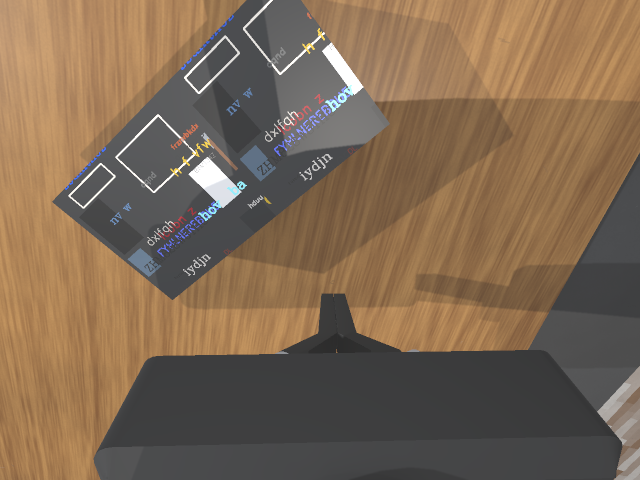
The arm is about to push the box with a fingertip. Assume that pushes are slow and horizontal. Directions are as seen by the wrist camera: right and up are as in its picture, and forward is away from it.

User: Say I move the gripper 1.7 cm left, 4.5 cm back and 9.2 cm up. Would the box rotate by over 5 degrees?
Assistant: Yes.

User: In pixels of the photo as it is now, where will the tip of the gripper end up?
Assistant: (281, 18)

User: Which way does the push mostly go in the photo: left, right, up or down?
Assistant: up

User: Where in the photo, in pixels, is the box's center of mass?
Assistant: (227, 150)

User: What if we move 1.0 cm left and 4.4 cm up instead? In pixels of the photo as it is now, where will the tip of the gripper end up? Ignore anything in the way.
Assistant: (308, 196)
